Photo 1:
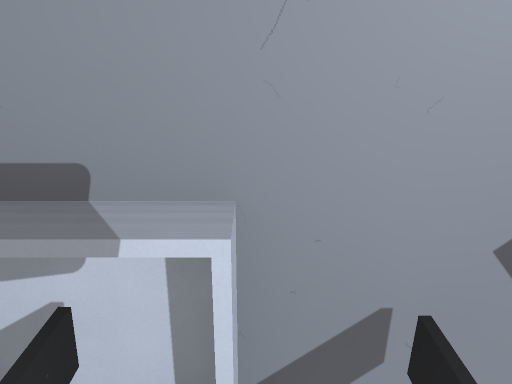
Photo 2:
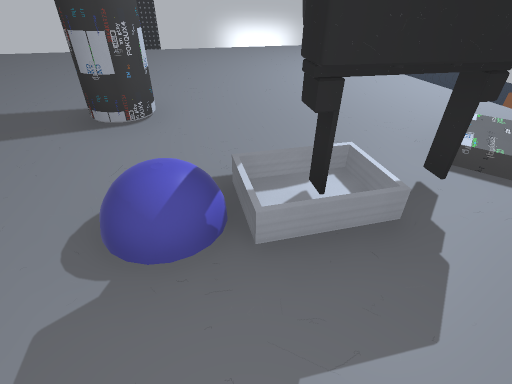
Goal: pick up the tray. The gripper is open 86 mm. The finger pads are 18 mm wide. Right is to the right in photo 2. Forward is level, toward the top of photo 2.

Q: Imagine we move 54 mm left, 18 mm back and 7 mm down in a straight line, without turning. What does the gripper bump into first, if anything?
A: The tray
